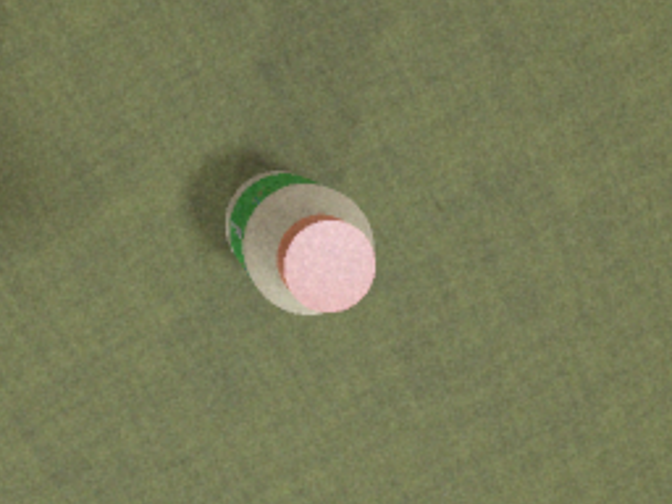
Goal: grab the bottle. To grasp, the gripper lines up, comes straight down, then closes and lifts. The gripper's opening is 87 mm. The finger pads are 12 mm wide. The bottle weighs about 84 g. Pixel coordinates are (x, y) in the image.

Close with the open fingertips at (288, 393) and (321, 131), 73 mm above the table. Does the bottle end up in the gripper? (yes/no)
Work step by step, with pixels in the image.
Way in: clear.
The fingers overlap it by 23 mm from their tips.
Width at the pads: 35 mm
Once gripped, the pads press on it about 30° from head-on.
Weight: about 84 g
Center of mass: (297, 239), 2 mm horizontally from the middle of where it's gripped
The pads can hold that.
Answer: yes
